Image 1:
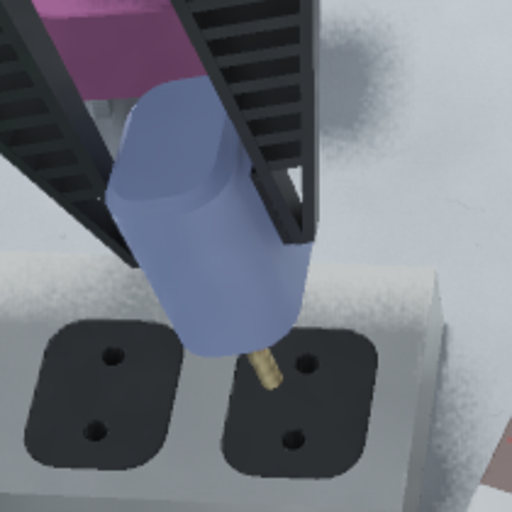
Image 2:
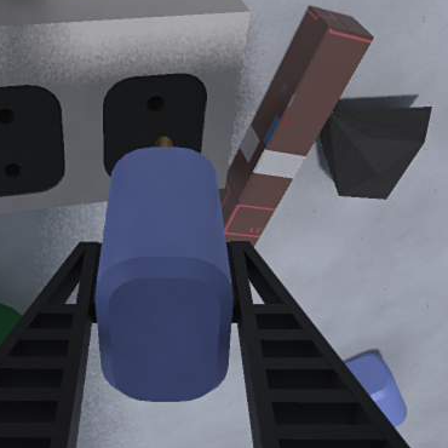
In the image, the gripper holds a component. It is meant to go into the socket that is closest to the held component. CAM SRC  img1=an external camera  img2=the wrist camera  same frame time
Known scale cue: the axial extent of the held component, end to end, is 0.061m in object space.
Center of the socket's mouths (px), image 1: x=300, y=401
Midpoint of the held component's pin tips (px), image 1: x=280, y=347
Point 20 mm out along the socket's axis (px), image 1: x=288, y=347
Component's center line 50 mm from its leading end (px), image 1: x=193, y=177
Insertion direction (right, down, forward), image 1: [0.03, 0.63, 0.78]
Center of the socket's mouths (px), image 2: x=154, y=131
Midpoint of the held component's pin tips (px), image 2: x=164, y=173
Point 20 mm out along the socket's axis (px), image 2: x=169, y=172
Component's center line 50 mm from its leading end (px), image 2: x=164, y=303
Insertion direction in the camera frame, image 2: [-0.20, -0.62, 0.75]
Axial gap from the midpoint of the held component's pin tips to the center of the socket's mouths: 20.0 mm
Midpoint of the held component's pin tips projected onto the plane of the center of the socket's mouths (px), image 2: x=149, y=131
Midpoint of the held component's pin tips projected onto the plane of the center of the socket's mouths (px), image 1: x=292, y=400
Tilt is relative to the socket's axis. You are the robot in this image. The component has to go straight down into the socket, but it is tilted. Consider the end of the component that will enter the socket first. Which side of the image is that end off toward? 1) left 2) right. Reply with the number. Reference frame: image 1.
2
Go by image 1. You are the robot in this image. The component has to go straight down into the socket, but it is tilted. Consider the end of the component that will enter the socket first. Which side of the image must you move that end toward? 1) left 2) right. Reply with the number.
1
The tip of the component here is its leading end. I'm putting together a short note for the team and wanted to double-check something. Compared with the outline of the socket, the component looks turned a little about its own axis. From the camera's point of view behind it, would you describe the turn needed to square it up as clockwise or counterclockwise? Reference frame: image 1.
Clockwise
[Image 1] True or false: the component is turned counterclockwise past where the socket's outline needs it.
True
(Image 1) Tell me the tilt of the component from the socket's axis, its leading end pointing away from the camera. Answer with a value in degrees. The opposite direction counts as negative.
-11
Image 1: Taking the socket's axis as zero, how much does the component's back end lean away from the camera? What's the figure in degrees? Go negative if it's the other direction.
11
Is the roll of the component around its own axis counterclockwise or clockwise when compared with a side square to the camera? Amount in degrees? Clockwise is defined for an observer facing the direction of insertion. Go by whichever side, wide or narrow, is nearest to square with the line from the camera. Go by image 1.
Clockwise, 28 degrees
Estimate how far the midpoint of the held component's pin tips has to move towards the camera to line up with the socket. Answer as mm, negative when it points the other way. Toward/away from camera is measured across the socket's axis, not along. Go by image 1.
0.6
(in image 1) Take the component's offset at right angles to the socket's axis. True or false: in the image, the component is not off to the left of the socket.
False
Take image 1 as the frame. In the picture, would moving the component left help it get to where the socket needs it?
No
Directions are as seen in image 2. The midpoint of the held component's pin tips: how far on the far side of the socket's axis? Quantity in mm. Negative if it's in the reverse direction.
-0.6
